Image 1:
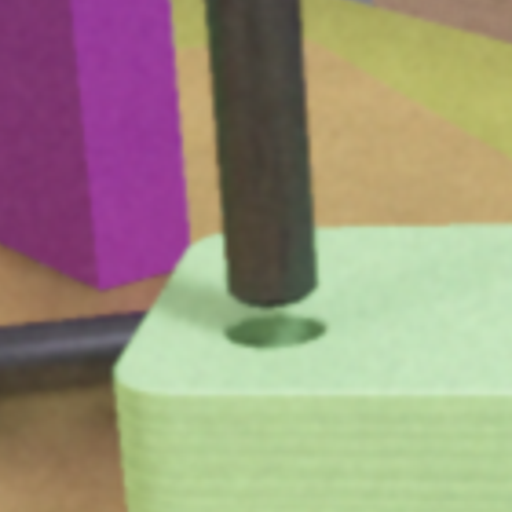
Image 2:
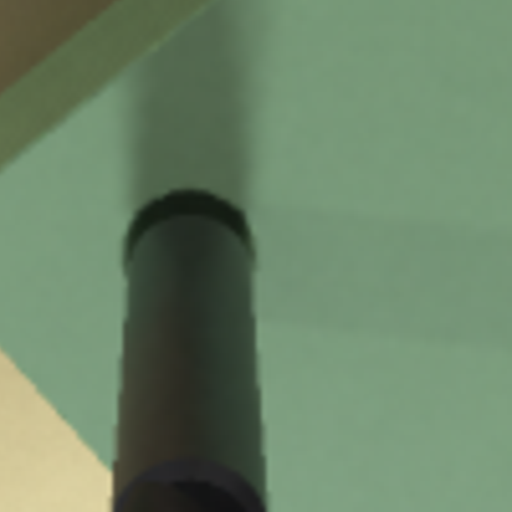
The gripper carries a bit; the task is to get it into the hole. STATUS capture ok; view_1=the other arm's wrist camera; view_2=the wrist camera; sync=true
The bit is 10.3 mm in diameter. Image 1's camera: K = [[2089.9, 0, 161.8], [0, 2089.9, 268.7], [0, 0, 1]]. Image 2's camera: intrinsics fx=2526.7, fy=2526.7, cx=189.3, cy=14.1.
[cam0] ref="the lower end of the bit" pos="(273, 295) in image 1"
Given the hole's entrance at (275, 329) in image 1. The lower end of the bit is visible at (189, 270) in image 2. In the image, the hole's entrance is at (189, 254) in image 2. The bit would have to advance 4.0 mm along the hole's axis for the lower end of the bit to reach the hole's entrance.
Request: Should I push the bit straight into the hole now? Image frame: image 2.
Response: Yes. It's lined up and straight, so push it straight in.
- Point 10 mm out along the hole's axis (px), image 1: (269, 244)
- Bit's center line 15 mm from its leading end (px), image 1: (264, 166)
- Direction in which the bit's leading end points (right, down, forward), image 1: [0.08, 0.95, 0.31]
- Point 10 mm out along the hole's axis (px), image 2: (189, 294)
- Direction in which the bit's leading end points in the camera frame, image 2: [0.00, -0.23, 0.97]
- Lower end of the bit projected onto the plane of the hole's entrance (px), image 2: (189, 254)
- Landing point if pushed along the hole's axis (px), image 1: (275, 329)
